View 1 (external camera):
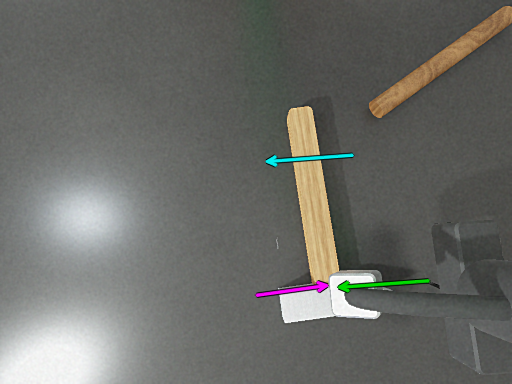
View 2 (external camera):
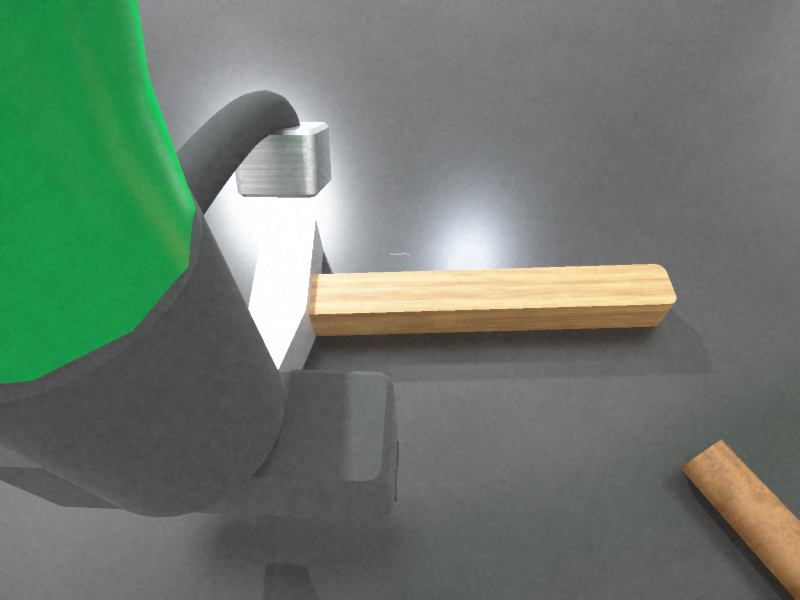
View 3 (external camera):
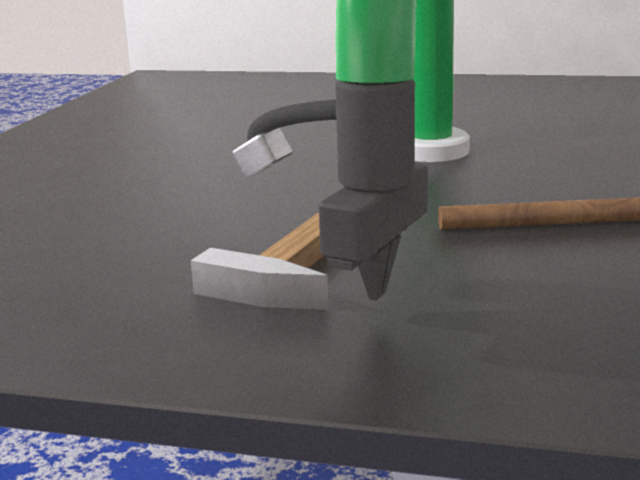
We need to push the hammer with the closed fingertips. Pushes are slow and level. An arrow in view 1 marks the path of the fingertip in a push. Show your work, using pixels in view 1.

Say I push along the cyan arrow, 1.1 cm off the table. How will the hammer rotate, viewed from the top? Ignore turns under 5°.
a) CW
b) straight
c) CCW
Center of mass: (324, 287)
Path: (352, 155) to (267, 161)
Looking along the push, its line passes 13.4 cm right of the center of mass.
Pushing on the right turns it counterclockwise.
Answer: c
